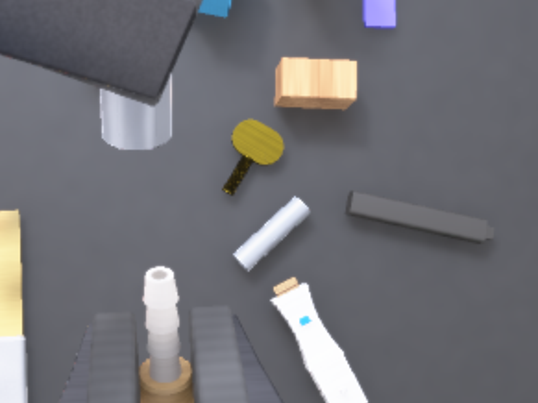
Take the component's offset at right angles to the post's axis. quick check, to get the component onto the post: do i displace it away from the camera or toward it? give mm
toward the camera, 7.3 mm
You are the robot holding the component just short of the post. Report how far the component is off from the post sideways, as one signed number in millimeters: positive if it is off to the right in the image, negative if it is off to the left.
-2.3 mm
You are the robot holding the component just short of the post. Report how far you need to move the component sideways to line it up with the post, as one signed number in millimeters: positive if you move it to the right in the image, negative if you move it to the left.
+2.3 mm
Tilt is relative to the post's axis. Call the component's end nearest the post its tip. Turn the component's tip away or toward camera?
toward
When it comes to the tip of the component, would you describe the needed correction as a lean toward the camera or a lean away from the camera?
Toward
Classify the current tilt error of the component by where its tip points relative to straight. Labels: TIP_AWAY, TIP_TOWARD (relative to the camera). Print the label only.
TIP_AWAY
